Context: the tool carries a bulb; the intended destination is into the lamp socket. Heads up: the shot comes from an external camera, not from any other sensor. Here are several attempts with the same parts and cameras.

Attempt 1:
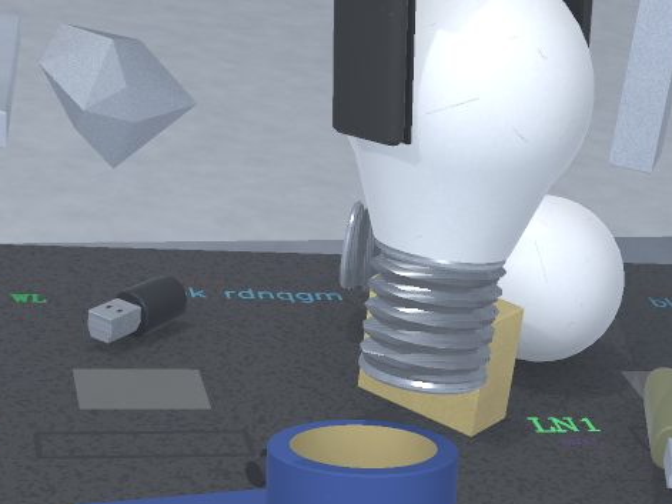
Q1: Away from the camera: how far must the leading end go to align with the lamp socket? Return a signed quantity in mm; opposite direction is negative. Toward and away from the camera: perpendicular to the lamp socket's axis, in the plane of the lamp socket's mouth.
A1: -17.0

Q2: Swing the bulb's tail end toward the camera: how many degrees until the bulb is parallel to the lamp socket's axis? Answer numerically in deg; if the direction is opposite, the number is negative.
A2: -4

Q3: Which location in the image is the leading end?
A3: [421, 373]

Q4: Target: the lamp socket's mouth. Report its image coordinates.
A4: [363, 445]

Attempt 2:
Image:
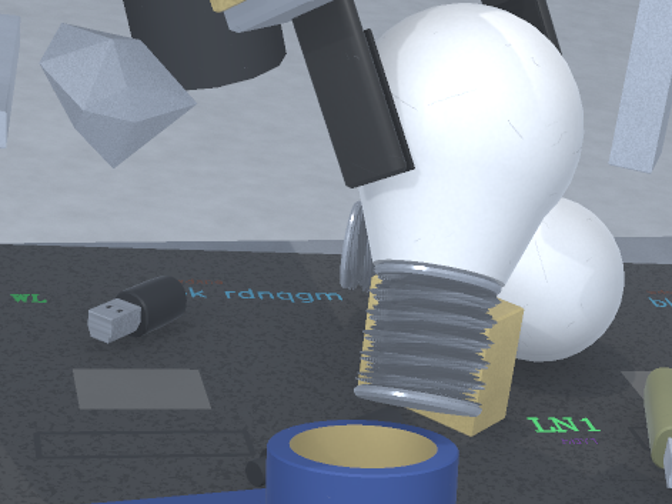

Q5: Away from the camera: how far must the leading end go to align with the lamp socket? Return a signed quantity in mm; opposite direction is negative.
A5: -14.4

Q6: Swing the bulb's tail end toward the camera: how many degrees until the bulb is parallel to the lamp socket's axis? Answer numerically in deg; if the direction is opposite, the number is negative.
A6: 18

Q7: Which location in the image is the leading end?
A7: [416, 406]

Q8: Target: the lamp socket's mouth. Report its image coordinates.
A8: [363, 445]

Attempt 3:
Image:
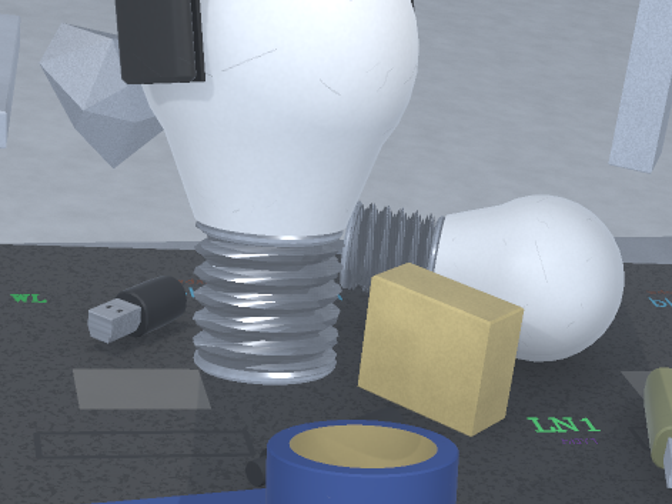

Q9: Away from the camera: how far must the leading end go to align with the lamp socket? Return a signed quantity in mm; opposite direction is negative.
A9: 5.6

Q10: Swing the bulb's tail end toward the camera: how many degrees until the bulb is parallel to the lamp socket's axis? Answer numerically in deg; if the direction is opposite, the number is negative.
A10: -2

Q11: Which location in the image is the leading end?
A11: [264, 365]

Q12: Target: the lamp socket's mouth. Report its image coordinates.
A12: [363, 445]

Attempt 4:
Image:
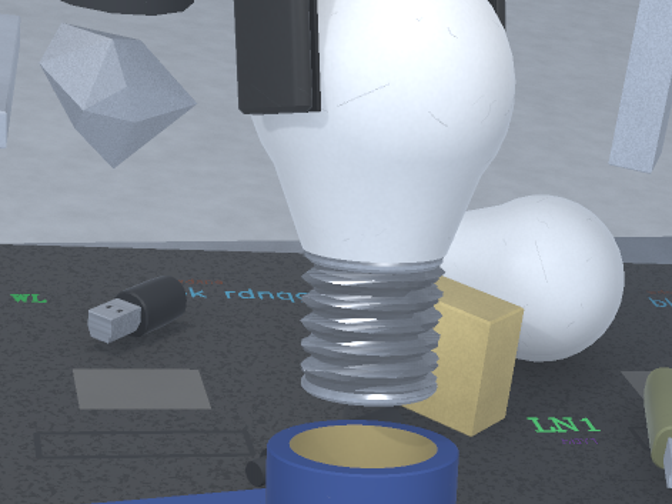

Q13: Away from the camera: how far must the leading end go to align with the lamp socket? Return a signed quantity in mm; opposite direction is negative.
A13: -2.4

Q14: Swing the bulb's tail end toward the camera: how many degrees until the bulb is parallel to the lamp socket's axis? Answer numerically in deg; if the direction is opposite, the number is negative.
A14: 0

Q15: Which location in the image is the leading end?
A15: [368, 389]

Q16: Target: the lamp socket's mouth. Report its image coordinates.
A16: [363, 445]

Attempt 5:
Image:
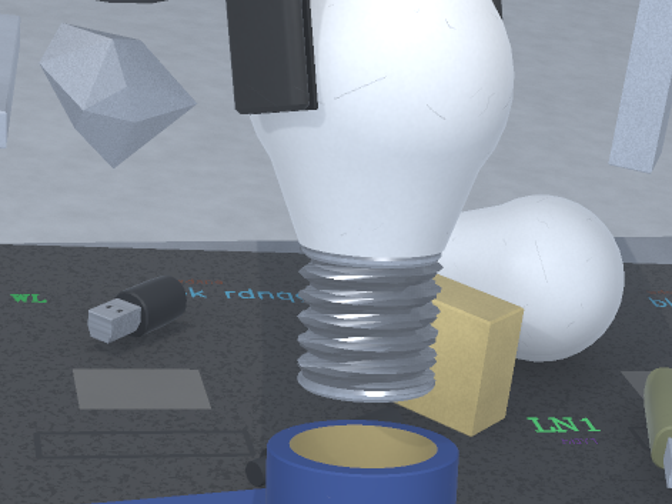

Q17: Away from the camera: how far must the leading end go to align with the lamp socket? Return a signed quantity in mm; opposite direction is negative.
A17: 0.0

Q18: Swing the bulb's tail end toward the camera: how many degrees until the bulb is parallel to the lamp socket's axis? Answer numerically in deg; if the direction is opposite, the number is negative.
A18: 0

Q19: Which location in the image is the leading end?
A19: [366, 385]

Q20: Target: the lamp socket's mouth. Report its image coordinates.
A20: [363, 445]

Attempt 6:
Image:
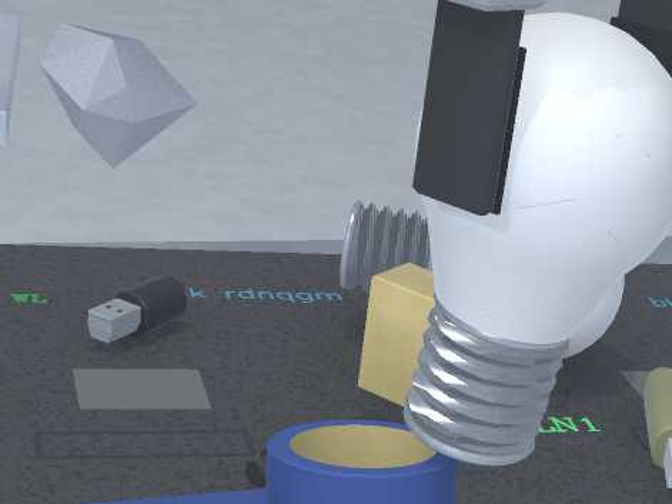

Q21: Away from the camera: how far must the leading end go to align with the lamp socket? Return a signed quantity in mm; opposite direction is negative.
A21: -0.8

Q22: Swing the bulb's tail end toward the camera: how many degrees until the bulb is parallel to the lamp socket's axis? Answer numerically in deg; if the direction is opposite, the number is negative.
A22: -13

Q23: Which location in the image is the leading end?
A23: [467, 430]

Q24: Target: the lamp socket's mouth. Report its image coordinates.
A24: [363, 445]

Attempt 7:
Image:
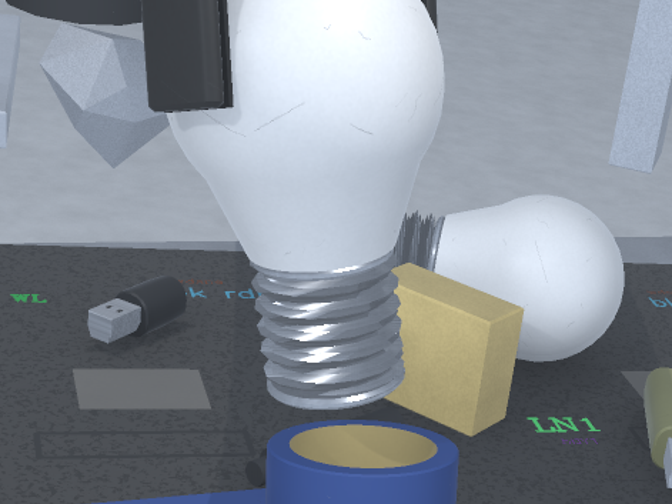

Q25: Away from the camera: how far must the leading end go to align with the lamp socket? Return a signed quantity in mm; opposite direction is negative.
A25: 1.3

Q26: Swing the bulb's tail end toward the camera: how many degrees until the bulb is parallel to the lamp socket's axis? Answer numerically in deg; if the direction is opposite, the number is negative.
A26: -9

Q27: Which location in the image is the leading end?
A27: [336, 382]

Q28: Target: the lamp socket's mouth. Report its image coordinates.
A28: [363, 445]

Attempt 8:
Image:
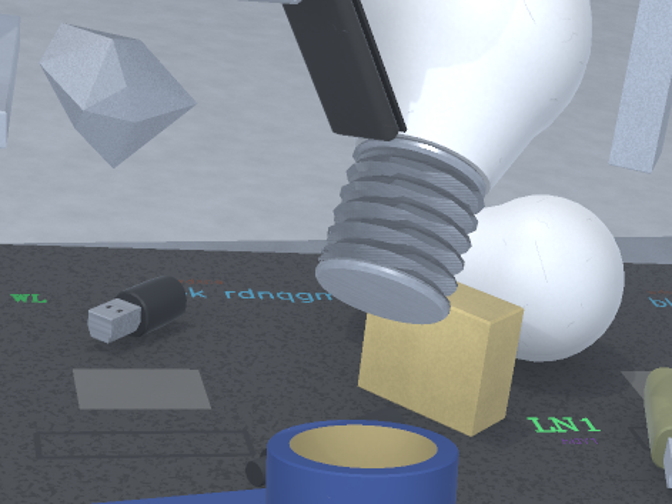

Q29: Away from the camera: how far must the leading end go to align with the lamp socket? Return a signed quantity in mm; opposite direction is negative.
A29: 1.6

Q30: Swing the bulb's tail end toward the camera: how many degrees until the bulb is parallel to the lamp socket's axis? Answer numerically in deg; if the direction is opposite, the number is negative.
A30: 29

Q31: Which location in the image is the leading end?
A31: [380, 297]

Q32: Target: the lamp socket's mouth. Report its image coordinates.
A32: [363, 445]
